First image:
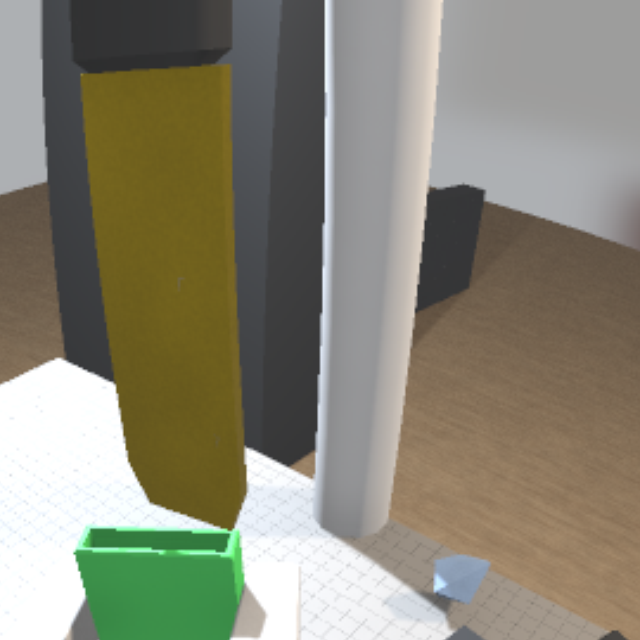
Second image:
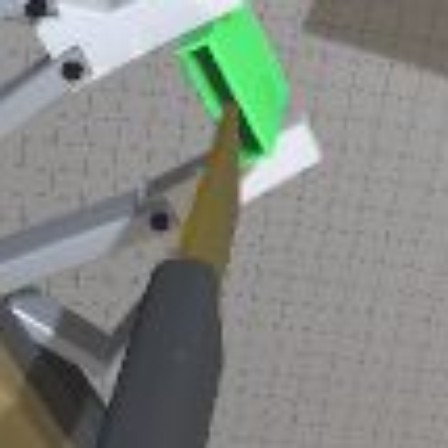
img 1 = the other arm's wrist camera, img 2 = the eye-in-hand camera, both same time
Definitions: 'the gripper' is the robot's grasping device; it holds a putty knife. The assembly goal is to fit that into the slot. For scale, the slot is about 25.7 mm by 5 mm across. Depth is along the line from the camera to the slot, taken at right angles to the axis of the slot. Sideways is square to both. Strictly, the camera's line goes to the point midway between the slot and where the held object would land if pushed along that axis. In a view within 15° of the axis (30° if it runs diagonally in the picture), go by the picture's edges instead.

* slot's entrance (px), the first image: x=155, y=539
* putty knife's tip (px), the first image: x=190, y=515
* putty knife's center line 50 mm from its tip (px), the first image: x=158, y=213
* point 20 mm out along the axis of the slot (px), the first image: x=137, y=439
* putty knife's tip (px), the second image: x=237, y=142
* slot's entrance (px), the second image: x=224, y=104
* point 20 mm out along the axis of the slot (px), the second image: x=212, y=140
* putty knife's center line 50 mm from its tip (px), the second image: x=205, y=255
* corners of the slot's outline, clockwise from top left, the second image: x=184, y=54, x=207, y=44, x=264, y=152, x=242, y=162
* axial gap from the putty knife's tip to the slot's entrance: 5.4 mm
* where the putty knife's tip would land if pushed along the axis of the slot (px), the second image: x=240, y=132
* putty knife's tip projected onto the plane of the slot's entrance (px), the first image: x=194, y=540

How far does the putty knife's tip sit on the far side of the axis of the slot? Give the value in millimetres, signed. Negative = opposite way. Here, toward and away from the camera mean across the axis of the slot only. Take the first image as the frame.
-2.1

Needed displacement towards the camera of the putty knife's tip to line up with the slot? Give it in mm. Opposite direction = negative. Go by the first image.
-2.1

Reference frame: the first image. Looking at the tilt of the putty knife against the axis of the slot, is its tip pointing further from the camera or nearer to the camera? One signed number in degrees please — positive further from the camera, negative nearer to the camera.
0

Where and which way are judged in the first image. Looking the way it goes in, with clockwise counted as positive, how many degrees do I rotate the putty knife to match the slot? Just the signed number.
-24
